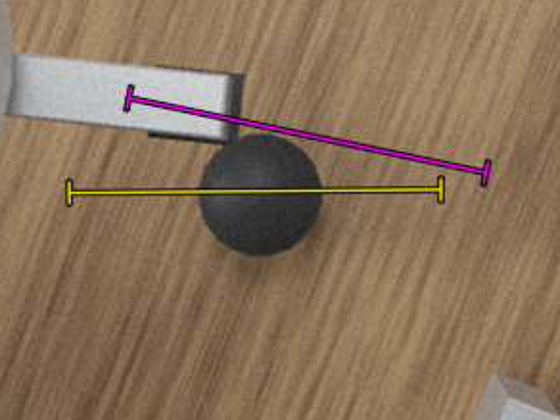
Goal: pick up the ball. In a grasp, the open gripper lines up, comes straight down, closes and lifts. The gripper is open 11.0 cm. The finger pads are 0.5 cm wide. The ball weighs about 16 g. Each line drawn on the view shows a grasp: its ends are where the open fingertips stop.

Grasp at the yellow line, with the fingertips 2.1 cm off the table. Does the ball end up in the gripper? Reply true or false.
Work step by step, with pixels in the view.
Open fingertips: (69, 192) and (441, 189)
Way in: clear.
The fingers overlap it by 1.6 cm from their tips.
Width at the pads: 3.5 cm
Once gripped, the pads press on it about 10° from head-on.
Weight: about 16 g
Center of mass: (260, 194), 0.1 cm horizontally from the middle of where it's gripped
The pads can hold that.
Answer: true
